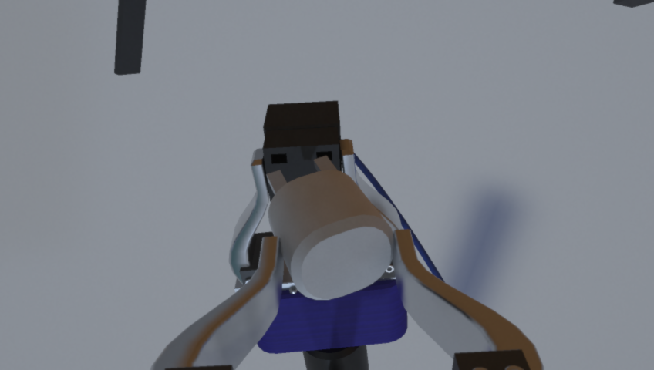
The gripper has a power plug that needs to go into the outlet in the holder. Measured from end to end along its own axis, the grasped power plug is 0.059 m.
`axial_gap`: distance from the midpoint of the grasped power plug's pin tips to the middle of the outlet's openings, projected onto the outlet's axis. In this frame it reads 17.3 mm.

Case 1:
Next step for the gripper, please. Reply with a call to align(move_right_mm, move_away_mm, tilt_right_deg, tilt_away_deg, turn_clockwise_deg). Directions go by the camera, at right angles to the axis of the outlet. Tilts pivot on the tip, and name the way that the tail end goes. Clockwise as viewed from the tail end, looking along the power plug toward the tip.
align(0.7, 4.5, -18, 4, 6)
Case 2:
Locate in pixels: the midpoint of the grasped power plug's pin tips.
(301, 185)
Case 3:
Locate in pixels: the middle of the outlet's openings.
(303, 174)
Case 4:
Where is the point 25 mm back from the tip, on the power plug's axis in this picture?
(318, 214)
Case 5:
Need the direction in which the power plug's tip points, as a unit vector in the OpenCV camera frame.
[-0.33, -0.47, 0.81]
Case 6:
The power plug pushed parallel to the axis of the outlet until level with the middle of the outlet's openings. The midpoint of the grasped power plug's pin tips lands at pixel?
(302, 166)
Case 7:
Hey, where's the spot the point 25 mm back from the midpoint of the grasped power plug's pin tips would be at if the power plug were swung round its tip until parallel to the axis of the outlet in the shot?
(299, 218)
